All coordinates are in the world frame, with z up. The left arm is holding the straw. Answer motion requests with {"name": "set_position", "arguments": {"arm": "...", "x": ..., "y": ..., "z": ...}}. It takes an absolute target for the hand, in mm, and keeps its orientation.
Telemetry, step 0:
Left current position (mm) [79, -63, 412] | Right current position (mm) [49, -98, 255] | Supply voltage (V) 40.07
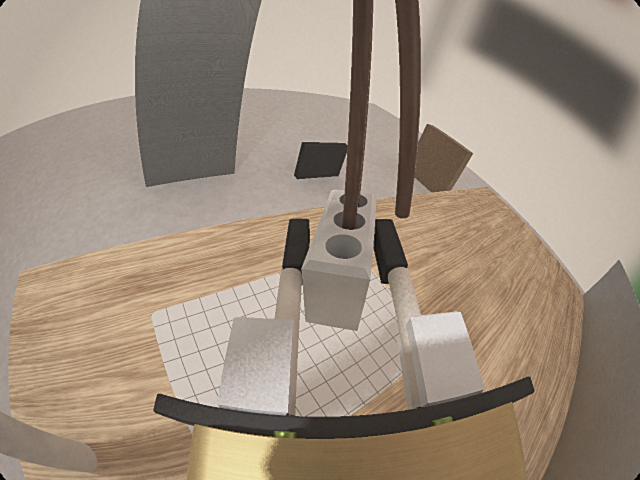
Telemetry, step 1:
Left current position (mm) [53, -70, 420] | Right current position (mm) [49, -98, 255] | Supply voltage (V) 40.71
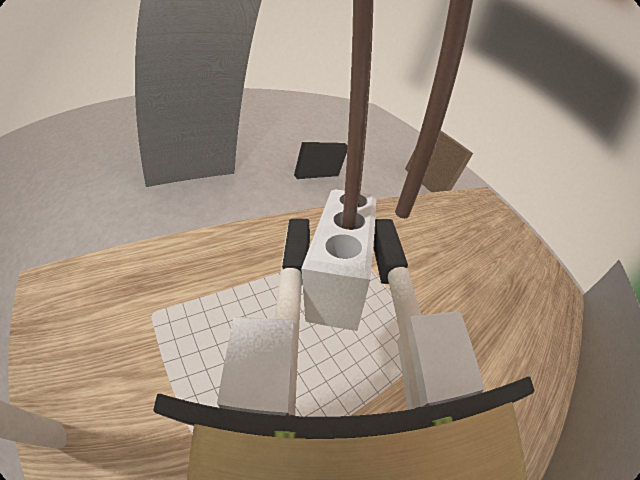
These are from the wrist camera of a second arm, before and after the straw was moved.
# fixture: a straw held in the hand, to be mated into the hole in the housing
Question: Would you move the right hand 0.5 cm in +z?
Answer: {"name": "set_position", "arguments": {"arm": "right", "x": 49, "y": -98, "z": 260}}

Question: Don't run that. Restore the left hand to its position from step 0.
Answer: {"name": "set_position", "arguments": {"arm": "left", "x": 79, "y": -63, "z": 412}}
